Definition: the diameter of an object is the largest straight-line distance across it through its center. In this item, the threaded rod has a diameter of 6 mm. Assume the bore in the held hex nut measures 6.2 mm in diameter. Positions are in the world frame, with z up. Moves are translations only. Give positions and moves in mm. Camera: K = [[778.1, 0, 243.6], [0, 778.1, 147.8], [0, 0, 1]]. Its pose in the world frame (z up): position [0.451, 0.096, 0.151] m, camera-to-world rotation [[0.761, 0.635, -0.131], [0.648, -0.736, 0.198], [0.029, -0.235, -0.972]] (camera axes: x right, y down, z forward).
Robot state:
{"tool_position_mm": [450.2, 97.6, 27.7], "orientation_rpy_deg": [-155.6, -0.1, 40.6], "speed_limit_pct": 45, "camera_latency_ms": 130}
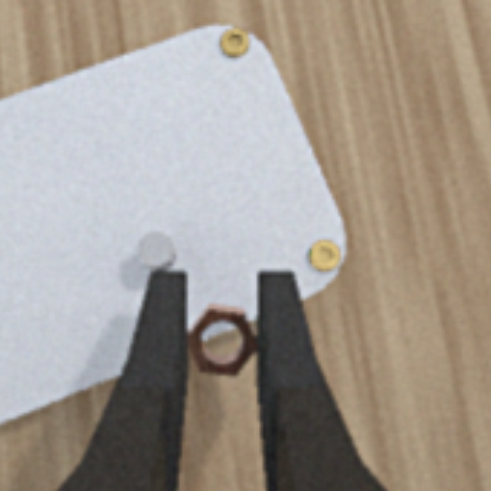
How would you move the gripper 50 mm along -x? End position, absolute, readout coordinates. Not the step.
[400.2, 97.6, 27.7]

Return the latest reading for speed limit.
45%

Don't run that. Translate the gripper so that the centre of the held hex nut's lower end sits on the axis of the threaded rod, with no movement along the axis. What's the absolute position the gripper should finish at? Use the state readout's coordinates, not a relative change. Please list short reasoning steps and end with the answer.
Now at [450.2, 97.6, 27.7]
Move by [-17.1, 3.3, 0.0]
x: 450.2 - 17.1 = 433.1
y: 97.6 + 3.3 = 100.9
z: 27.7 + 0.0 = 27.7
Final answer: [433.1, 100.9, 27.7]
